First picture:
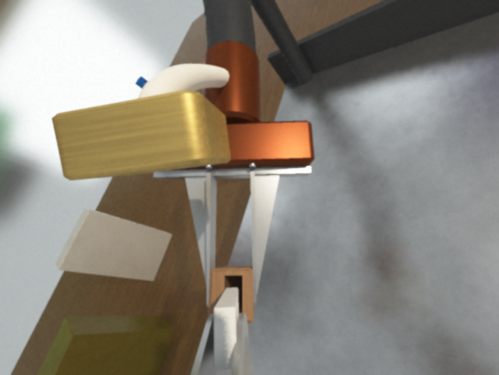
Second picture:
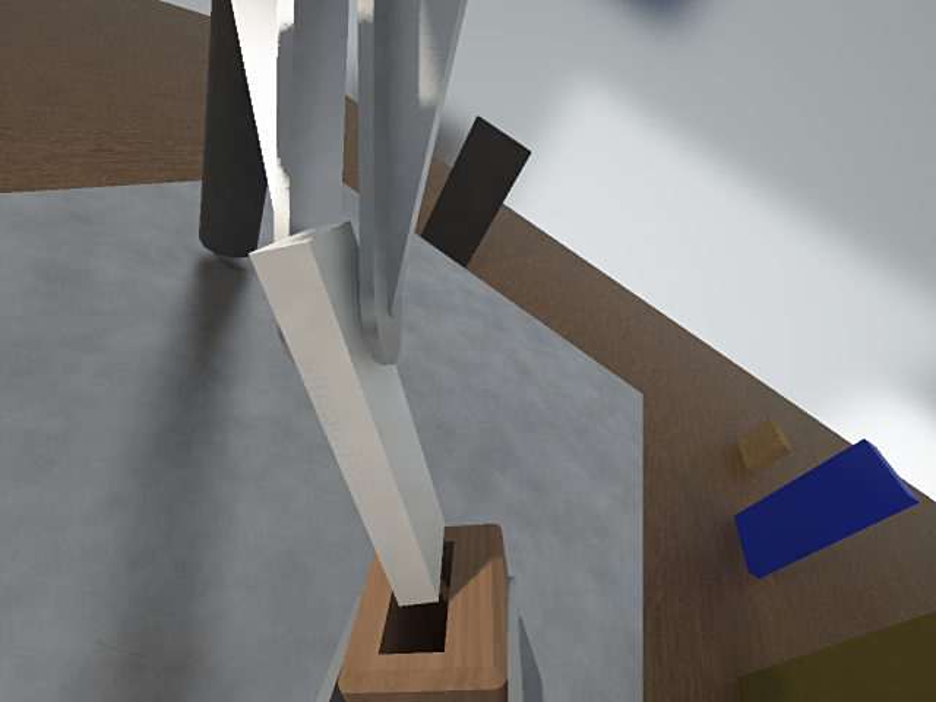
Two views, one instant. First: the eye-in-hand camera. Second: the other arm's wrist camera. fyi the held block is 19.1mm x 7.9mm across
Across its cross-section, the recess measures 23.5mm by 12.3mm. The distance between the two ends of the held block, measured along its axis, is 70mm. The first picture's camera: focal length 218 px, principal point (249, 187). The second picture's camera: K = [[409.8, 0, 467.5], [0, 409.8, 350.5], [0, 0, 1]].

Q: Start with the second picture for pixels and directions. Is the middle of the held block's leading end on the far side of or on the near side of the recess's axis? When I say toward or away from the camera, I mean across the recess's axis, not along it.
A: Far side
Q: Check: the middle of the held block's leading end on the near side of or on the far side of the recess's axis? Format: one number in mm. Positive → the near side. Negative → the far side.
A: -4.9
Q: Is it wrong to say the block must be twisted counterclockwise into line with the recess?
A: Yes
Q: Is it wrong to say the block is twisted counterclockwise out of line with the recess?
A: No
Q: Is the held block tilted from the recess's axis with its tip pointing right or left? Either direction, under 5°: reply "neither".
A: neither
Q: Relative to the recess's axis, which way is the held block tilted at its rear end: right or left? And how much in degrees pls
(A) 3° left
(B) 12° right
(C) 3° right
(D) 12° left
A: A
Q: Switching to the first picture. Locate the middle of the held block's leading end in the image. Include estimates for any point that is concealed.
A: (232, 303)
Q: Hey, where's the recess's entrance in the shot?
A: (233, 293)
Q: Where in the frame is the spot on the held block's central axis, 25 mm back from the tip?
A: (230, 311)
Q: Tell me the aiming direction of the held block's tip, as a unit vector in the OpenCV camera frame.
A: [-0.04, 0.33, 0.94]
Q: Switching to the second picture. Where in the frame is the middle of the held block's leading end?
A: (424, 560)
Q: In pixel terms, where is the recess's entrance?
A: (420, 591)
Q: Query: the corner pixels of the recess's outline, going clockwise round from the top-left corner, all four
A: (402, 544), (454, 541), (444, 652), (378, 654)
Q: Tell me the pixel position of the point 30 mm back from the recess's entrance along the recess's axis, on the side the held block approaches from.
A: (388, 479)
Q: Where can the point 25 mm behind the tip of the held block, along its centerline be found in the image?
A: (392, 471)
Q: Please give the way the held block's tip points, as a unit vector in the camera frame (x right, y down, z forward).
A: [0.20, 0.89, 0.41]
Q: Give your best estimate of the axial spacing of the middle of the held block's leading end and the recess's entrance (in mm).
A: 2.1 mm
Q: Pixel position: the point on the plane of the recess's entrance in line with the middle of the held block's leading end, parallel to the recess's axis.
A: (426, 567)
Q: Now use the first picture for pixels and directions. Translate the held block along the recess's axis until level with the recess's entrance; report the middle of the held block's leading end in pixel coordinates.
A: (232, 302)
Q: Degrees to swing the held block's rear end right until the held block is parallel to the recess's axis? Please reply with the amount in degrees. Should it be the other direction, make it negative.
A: -4
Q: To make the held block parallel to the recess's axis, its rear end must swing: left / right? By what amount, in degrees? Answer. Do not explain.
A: Left, 4°
